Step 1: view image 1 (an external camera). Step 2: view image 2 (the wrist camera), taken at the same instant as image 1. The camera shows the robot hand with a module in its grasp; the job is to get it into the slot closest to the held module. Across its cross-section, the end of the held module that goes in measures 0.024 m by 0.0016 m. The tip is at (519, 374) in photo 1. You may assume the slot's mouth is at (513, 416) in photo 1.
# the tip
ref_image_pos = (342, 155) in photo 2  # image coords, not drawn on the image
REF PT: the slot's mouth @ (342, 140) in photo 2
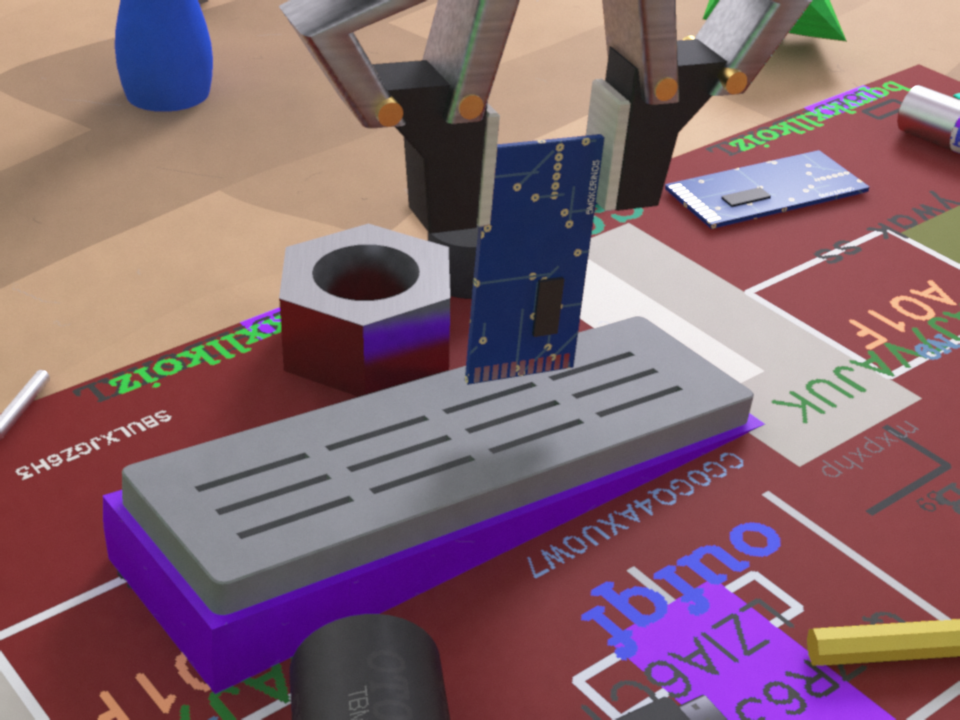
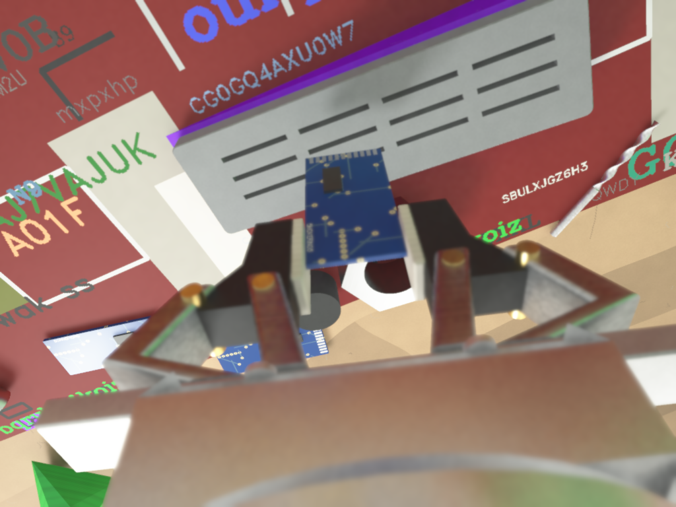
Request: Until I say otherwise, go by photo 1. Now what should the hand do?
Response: Turn the module 14° counterclockwise, as seen from its tail end. Then guide it straight in.
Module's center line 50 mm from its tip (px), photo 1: (544, 153)
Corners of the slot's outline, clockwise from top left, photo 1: (464, 429), (555, 399), (560, 404), (469, 433)
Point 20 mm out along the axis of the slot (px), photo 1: (525, 334)
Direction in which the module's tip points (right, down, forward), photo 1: [-0.08, 0.84, 0.54]
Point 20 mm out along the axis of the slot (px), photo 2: (343, 170)
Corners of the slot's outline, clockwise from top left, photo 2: (307, 150), (375, 125), (377, 130), (309, 155)
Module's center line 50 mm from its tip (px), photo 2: (355, 254)
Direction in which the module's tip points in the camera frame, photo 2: [-0.05, -0.63, 0.78]
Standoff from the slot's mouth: 10 mm
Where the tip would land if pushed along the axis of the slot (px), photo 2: (342, 140)
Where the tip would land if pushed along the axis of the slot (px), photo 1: (513, 416)
